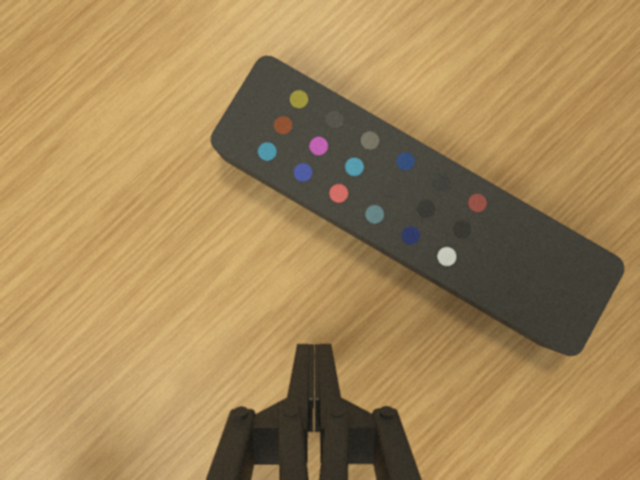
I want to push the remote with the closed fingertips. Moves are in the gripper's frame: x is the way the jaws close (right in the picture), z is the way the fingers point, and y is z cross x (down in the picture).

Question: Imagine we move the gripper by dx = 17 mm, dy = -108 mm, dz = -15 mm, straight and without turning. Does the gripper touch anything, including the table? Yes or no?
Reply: No

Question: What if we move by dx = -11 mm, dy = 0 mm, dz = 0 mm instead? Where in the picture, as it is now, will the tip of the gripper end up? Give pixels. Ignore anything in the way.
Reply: [287, 358]
